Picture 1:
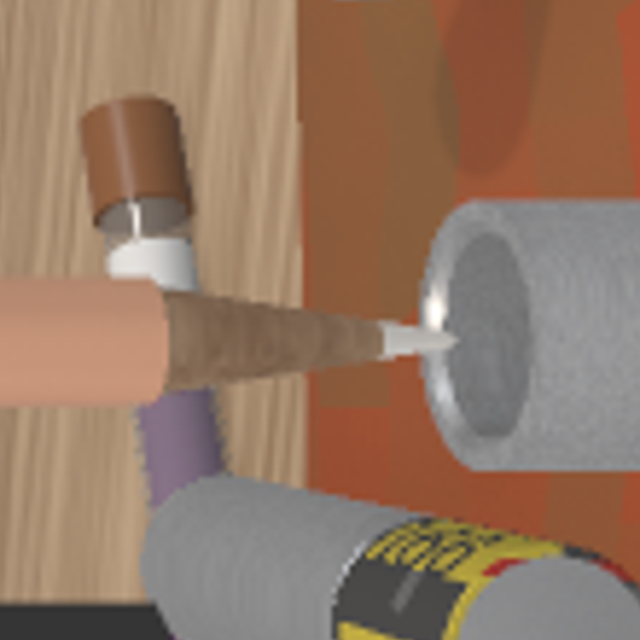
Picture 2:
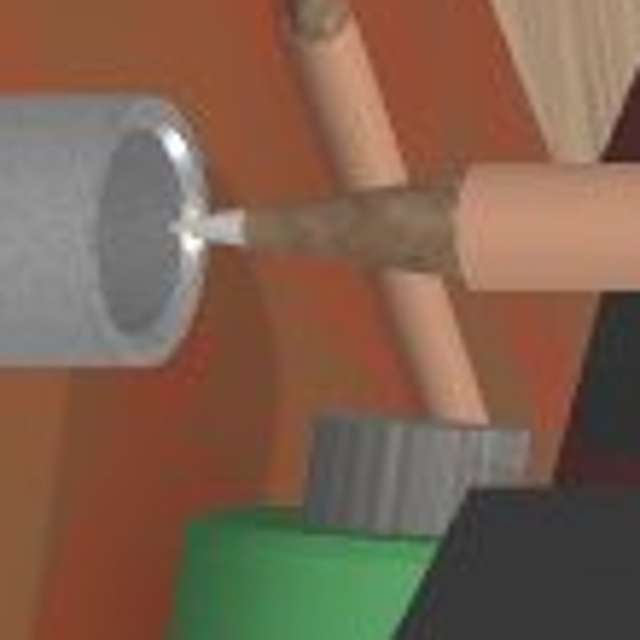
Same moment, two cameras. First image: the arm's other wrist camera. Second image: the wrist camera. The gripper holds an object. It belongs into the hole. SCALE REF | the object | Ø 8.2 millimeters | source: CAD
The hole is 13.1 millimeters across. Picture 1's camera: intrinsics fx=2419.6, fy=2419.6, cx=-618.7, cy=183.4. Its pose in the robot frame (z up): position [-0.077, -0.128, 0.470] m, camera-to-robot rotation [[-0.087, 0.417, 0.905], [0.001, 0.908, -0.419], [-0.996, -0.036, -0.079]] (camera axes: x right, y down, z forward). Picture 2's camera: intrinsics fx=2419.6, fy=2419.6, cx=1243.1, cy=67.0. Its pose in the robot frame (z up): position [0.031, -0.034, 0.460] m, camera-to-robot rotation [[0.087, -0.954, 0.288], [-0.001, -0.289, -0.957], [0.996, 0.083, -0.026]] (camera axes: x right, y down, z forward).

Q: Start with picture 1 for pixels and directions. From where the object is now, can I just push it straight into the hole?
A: Yes. It's lined up and straight, so push it straight in.
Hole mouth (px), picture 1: [477, 336]
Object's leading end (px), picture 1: [452, 340]
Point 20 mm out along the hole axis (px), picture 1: [160, 336]
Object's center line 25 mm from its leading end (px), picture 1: [57, 340]
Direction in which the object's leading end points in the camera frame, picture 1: [1.00, 0.00, 0.00]
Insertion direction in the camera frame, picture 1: [1.00, 0.00, 0.00]
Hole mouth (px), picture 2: [150, 231]
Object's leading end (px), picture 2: [173, 227]
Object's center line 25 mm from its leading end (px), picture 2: [568, 226]
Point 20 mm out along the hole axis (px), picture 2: [466, 231]
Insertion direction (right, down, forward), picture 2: [-1.00, 0.00, 0.00]
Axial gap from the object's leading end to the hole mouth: 1.5 mm
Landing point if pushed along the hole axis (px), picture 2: [150, 227]
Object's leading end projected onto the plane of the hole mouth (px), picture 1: [475, 340]
